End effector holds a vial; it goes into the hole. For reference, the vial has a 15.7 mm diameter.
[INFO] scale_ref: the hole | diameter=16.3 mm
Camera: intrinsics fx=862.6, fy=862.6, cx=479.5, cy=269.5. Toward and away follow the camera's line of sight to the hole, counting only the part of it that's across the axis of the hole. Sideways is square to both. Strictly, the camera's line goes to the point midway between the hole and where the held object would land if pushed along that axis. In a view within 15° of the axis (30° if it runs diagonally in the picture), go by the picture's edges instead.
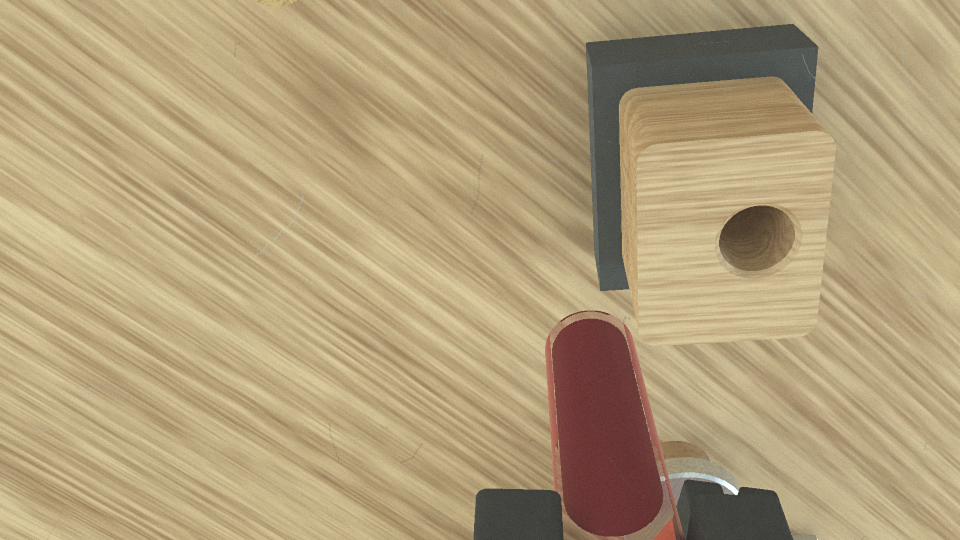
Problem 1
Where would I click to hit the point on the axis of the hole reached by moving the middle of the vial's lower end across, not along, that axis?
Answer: (815, 353)
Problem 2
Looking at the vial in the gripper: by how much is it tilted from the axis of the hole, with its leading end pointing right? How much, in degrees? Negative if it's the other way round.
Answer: -2
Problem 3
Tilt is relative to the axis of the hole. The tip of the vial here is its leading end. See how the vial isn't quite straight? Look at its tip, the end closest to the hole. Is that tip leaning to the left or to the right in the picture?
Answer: Left
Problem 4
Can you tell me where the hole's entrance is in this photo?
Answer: (758, 241)
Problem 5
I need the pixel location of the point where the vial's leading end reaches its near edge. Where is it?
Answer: (576, 313)
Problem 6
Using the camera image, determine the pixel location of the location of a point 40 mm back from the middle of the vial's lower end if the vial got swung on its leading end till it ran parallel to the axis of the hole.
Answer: (609, 515)
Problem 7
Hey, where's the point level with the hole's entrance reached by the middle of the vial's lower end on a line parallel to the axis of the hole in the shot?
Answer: (575, 236)
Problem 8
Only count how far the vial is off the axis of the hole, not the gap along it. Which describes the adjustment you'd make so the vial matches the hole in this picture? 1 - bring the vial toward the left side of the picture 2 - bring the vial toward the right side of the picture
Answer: 2
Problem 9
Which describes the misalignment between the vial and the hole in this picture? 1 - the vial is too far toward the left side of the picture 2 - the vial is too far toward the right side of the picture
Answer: 1
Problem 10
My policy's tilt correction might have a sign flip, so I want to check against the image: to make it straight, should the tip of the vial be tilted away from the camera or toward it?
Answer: The tip should be tilted toward the camera.
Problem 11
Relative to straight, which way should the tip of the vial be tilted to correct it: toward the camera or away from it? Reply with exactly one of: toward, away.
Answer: toward
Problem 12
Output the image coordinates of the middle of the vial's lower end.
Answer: (589, 346)
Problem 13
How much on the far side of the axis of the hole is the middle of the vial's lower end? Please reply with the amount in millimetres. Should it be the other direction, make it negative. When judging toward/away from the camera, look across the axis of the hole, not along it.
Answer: -14.7
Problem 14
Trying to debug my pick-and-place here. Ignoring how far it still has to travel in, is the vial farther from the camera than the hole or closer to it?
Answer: Closer
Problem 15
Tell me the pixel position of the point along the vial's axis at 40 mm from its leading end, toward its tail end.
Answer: (612, 494)
